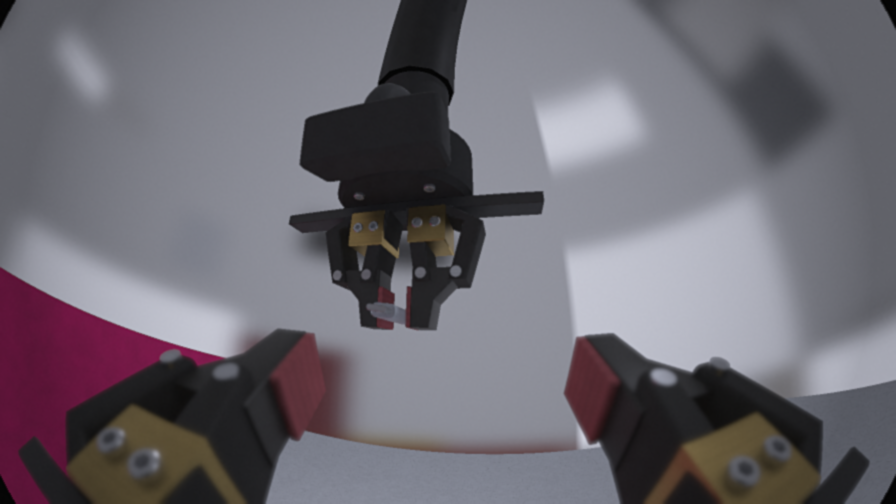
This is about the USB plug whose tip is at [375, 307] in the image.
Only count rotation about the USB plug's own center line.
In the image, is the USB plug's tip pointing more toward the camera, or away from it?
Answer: Toward
